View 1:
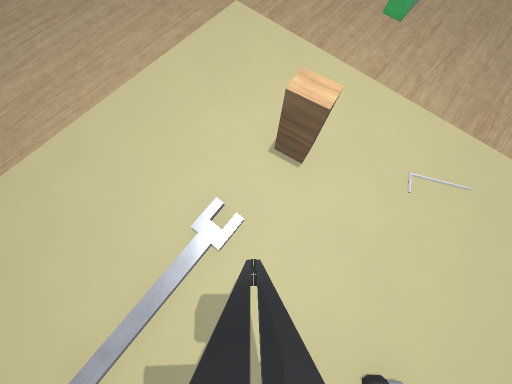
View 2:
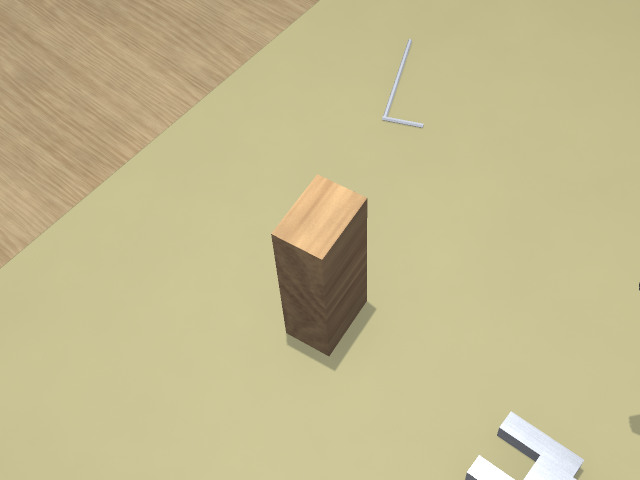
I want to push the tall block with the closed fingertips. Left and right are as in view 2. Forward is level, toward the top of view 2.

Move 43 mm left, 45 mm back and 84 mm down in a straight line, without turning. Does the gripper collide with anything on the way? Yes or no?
No
